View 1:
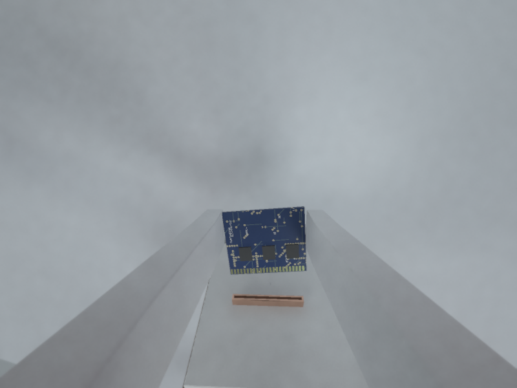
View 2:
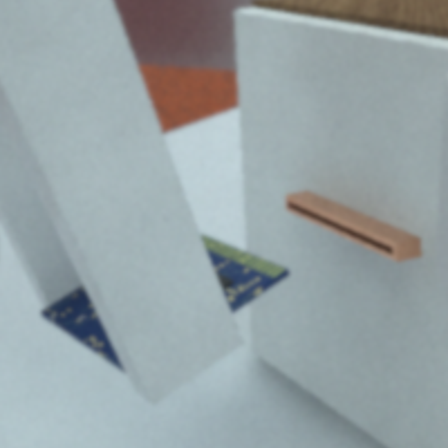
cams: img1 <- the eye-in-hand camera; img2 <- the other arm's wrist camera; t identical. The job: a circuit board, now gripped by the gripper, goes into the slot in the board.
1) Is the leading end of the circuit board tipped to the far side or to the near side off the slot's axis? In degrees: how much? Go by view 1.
18 degrees to the near side
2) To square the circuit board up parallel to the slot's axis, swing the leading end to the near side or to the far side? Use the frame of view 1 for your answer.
far side
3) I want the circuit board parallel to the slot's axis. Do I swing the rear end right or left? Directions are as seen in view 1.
right
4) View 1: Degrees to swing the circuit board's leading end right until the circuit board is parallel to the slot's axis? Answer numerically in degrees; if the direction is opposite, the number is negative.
-5
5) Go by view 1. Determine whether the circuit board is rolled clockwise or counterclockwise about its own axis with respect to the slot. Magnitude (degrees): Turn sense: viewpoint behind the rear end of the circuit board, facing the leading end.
1 degree counterclockwise
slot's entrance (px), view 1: [267, 297]
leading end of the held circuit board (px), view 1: [268, 272]
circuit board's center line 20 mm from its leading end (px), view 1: [265, 243]
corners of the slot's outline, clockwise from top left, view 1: [234, 295], [301, 297], [301, 299], [233, 297]
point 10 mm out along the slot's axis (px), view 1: [267, 289]
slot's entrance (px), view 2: [336, 225]
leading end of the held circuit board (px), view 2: [231, 247]
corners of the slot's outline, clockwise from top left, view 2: [287, 200], [392, 247], [392, 255], [287, 207]
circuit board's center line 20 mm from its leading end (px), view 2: [162, 291]
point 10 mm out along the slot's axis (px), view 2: [301, 233]
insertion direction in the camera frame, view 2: [0.90, -0.09, 0.42]
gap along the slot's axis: 29 mm
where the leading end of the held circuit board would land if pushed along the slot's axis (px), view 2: [336, 226]
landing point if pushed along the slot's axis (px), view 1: [267, 297]
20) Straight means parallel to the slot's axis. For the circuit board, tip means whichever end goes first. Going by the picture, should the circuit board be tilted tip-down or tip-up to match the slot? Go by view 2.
tip-down
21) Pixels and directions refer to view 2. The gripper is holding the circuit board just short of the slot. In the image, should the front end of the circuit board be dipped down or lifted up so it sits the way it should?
down
